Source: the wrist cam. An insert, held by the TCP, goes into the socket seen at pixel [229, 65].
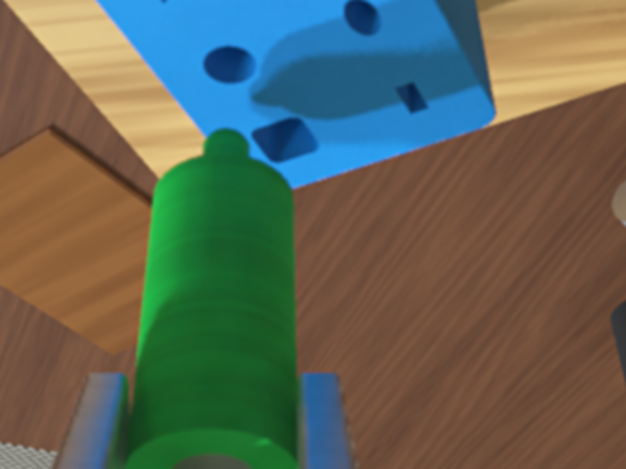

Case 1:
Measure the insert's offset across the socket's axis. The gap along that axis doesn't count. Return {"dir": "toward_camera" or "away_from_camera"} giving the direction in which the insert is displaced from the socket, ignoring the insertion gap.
{"dir": "away_from_camera"}
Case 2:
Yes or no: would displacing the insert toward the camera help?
Yes
